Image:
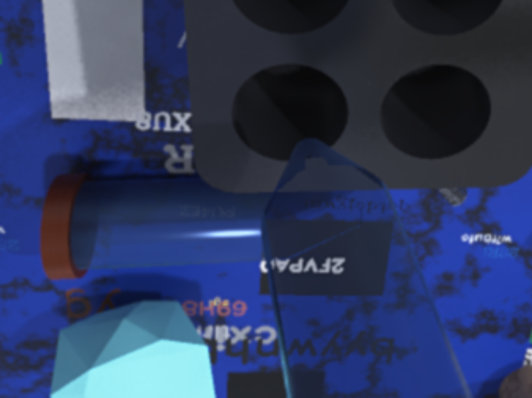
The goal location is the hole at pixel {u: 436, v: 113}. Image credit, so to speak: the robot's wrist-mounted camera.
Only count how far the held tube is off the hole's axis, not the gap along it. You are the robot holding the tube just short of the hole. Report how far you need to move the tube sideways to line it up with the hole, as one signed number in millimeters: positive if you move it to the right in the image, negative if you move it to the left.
+30.9 mm

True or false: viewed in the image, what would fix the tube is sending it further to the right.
True

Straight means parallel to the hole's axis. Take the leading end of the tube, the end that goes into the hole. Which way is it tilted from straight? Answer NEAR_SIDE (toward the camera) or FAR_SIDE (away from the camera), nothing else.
NEAR_SIDE

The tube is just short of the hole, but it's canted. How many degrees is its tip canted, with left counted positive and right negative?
+10°

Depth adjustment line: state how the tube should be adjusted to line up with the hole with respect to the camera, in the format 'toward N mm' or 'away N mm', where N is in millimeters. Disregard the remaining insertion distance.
away 9.0 mm
